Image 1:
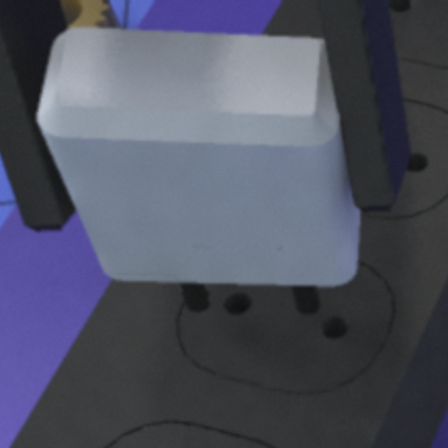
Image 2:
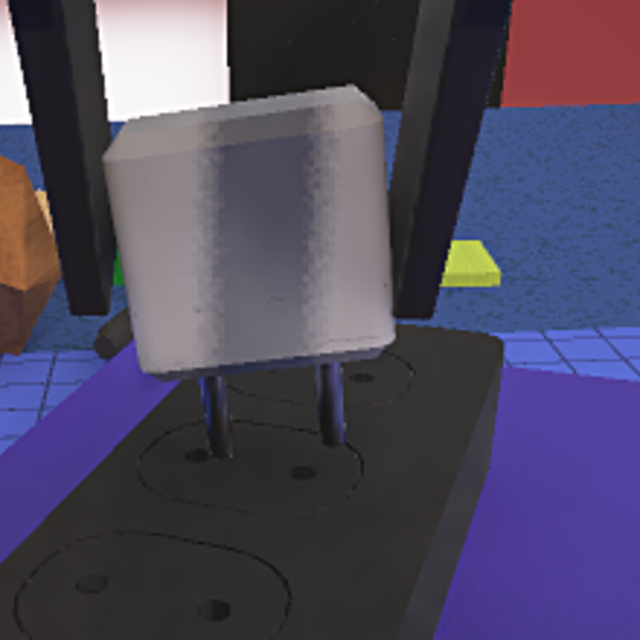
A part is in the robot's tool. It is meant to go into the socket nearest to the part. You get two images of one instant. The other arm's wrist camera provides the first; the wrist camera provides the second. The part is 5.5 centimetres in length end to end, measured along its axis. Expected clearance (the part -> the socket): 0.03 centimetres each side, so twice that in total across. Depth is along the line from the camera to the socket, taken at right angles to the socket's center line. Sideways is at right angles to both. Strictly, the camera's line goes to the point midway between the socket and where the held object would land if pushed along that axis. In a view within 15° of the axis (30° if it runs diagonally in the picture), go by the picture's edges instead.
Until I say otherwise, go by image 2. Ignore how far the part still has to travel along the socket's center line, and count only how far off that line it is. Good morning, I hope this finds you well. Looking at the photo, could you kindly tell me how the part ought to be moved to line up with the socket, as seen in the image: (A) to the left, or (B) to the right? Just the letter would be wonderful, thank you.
A
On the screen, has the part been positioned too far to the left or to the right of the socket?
It has been positioned too far to the right.
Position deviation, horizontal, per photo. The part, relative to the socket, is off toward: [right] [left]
Right
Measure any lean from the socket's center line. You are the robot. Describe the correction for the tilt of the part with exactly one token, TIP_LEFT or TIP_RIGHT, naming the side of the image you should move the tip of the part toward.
TIP_LEFT
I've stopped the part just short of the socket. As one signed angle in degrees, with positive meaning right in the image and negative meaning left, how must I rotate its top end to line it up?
6°
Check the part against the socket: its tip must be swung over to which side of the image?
Left
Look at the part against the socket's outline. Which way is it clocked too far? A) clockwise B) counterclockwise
B
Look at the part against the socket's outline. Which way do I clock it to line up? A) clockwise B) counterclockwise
A
